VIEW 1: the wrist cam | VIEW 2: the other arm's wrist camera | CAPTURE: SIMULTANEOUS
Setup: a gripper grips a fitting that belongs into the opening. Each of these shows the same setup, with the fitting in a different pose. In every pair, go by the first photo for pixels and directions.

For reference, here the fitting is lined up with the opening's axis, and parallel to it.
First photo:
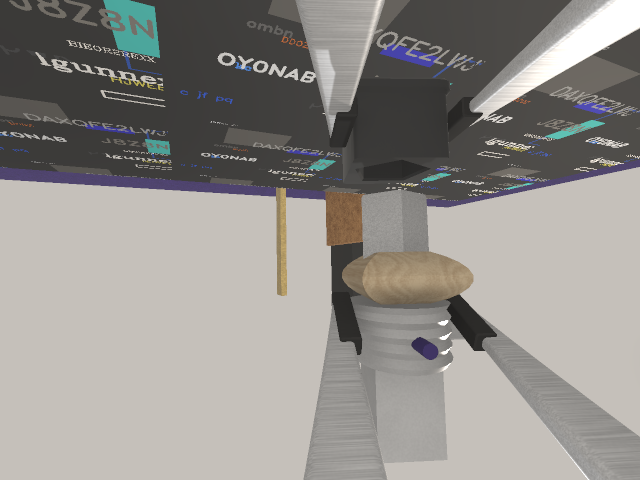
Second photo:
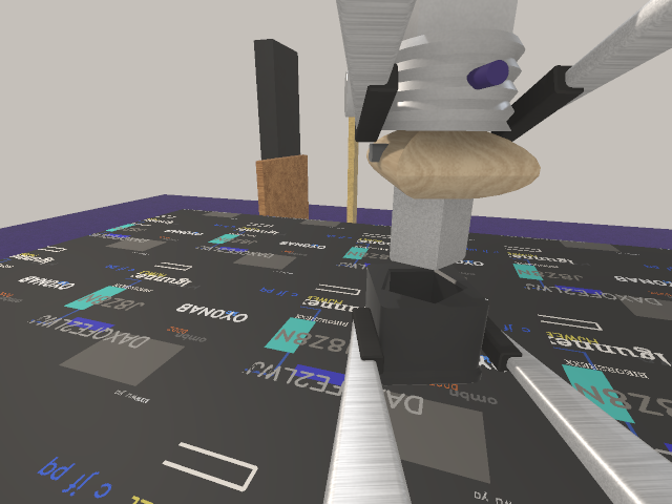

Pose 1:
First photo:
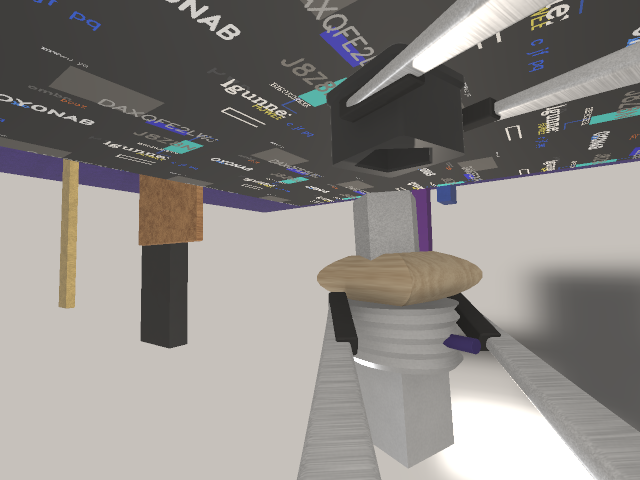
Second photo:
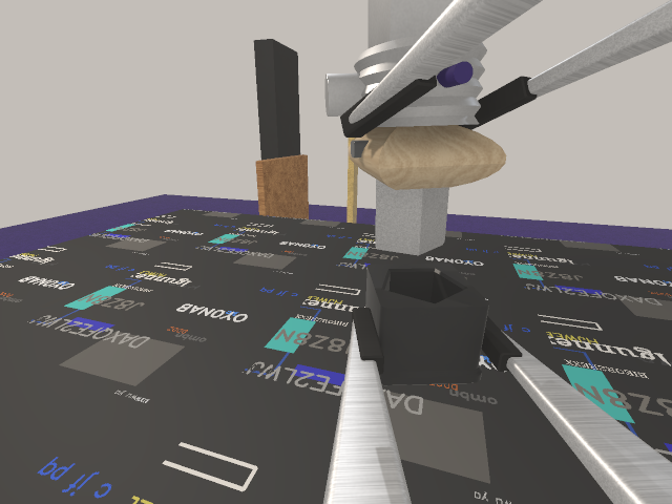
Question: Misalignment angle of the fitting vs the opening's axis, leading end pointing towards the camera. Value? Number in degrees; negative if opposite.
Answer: 1

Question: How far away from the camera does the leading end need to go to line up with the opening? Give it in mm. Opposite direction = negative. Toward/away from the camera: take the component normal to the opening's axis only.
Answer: -9.7

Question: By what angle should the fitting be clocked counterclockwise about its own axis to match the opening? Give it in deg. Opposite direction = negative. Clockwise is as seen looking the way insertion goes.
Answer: -4

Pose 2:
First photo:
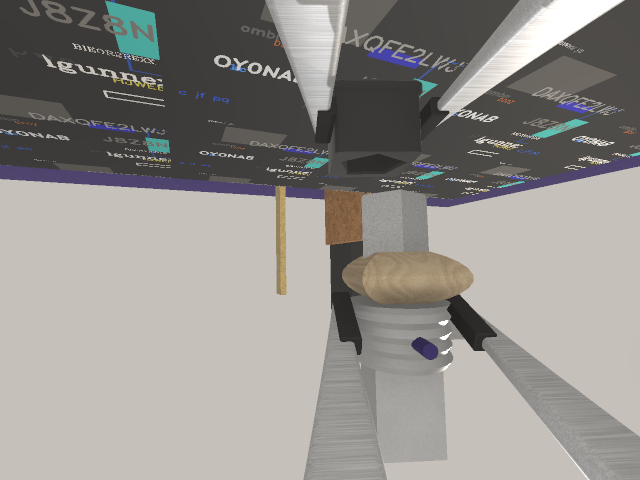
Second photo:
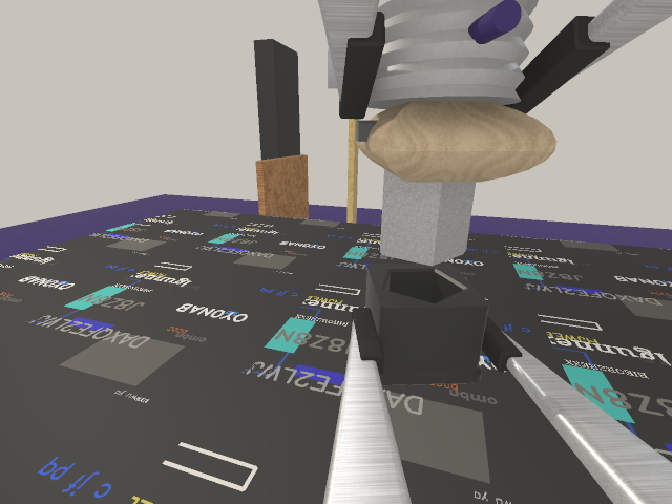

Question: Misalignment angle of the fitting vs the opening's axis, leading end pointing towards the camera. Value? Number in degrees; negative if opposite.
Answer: 0

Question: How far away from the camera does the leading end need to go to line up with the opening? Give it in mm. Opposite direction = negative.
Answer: 10.8

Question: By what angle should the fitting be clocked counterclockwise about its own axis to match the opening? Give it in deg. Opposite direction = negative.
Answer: 0

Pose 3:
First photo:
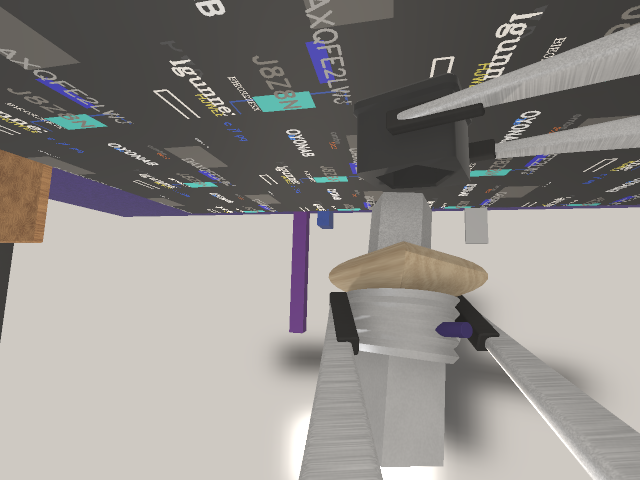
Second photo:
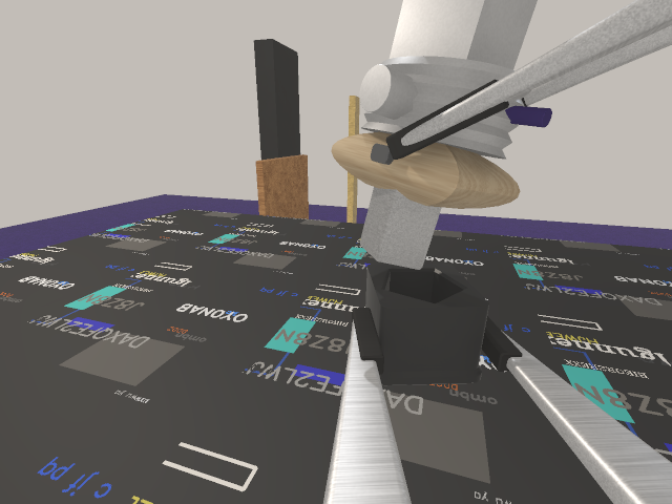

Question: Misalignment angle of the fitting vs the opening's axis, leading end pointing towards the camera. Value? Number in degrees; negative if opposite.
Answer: -11

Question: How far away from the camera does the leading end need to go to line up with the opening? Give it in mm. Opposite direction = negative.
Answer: -11.3
